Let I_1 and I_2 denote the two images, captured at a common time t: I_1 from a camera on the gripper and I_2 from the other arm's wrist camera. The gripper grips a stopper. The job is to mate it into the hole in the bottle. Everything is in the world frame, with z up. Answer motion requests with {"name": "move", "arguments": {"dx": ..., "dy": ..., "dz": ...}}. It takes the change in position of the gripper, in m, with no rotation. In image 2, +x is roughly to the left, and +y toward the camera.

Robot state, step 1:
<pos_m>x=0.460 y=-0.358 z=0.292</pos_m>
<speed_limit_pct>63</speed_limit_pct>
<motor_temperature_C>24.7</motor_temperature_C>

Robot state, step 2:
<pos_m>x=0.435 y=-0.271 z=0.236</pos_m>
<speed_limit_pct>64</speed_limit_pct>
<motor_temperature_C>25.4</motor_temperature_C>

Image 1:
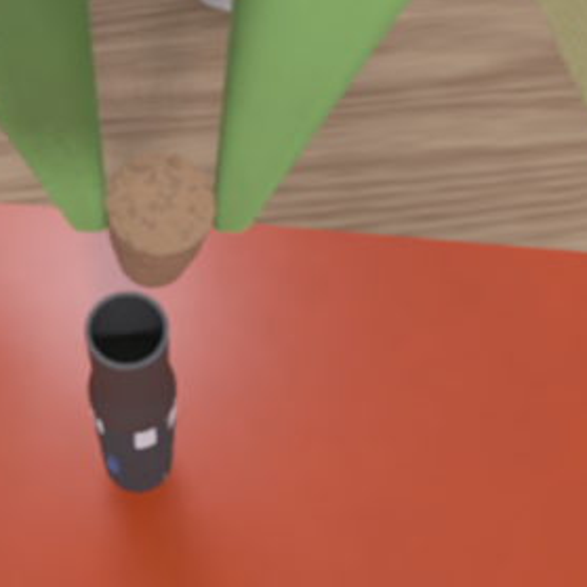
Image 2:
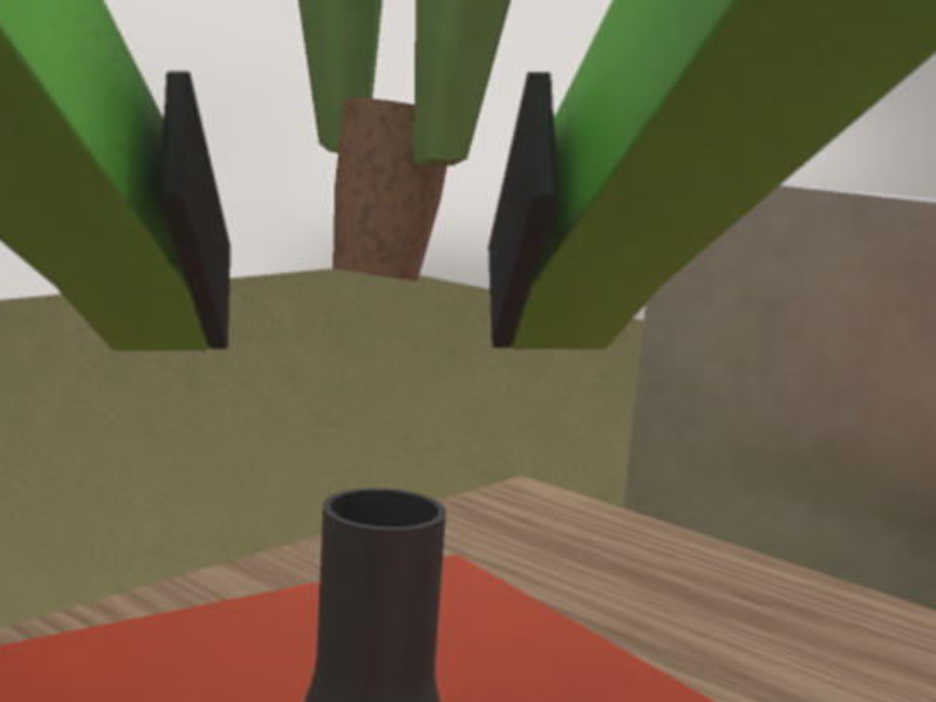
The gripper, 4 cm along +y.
{"name": "move", "arguments": {"dx": 0.000, "dy": 0.040, "dz": 0.000}}
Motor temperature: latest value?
25.4 C
